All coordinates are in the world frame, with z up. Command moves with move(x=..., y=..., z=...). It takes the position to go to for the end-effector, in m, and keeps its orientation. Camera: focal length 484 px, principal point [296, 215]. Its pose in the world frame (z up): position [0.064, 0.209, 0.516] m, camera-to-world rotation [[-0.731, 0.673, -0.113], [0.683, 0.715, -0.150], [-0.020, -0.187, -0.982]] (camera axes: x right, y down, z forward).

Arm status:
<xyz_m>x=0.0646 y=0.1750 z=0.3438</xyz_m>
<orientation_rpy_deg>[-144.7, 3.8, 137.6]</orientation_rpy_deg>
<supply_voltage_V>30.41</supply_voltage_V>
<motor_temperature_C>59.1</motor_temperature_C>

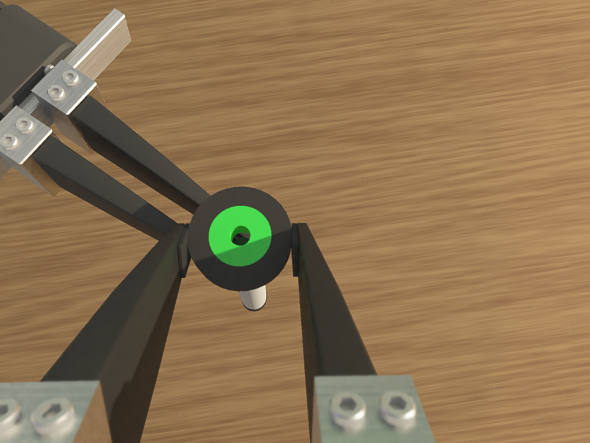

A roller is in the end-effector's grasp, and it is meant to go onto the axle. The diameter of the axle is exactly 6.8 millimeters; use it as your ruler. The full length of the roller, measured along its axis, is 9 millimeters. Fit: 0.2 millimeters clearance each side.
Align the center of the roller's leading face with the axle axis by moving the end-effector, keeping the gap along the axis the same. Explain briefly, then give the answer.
Now at x=0.0646 y=0.1750 z=0.3438
Move by x=-0.0001 y=-0.0001 z=0.0000
x: 0.0646 - 0.0001 = 0.0645
y: 0.1750 - 0.0001 = 0.1749
z: 0.3438 + 0.0000 = 0.3438
Answer: move(x=0.0645, y=0.1749, z=0.3438)
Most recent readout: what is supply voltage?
30.41 V
